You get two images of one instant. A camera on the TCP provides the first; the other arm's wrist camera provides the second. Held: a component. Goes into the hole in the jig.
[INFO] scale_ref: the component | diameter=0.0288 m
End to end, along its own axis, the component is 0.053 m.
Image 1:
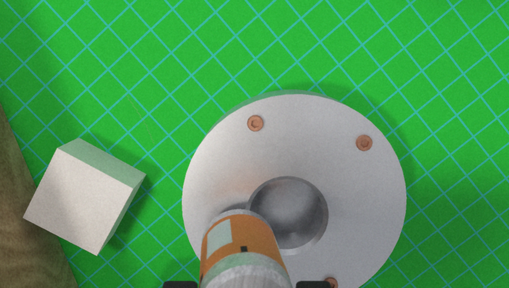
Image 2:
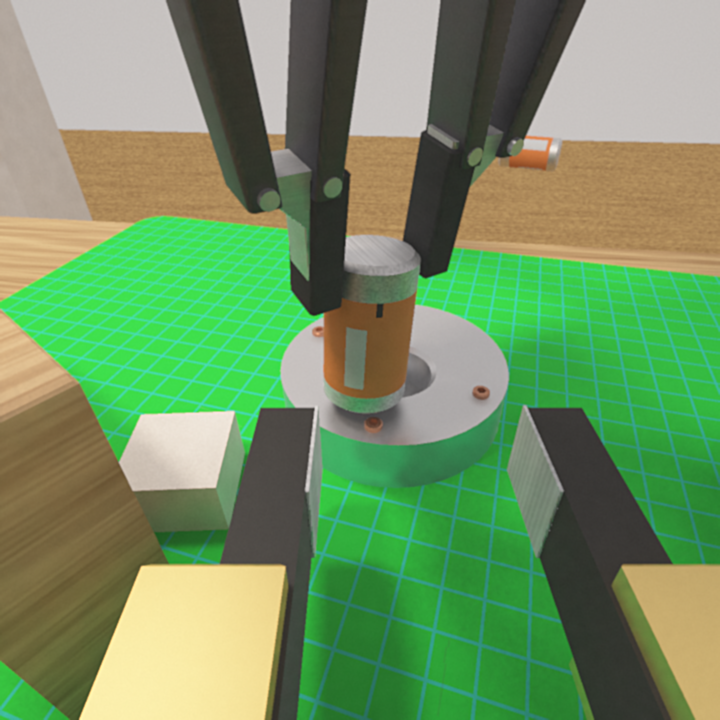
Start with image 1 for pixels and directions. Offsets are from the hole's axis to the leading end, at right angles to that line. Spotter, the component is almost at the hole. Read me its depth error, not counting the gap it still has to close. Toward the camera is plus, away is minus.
-8.3 mm
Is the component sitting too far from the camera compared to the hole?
Yes
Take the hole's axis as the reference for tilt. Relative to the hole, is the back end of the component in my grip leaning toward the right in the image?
Yes
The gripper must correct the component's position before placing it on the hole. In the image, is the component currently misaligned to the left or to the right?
To the left
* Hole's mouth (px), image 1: (286, 216)
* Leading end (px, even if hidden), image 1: (238, 242)
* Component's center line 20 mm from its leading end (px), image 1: (241, 264)
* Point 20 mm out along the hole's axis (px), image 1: (290, 236)
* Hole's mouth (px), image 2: (393, 369)
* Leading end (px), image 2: (363, 390)
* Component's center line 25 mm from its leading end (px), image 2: (367, 330)
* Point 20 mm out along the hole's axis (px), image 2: (394, 326)
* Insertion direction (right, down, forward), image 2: [0.02, 0.79, 0.61]
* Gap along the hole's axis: 4.6 mm
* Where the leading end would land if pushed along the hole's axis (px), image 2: (363, 400)
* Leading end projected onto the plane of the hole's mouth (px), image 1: (238, 237)
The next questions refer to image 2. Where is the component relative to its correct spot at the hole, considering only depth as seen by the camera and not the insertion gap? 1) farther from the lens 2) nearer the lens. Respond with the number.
2
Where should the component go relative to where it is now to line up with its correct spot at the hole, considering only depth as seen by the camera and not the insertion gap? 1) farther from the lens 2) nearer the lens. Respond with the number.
1
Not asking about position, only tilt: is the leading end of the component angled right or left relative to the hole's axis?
Left
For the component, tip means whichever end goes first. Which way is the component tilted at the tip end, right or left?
Left
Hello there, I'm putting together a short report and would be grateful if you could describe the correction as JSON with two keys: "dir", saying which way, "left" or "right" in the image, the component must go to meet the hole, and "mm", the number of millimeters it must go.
{"dir": "right", "mm": 11.1}
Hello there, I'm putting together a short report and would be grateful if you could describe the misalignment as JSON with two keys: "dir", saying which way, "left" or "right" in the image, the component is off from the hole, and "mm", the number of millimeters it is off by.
{"dir": "left", "mm": 11.1}
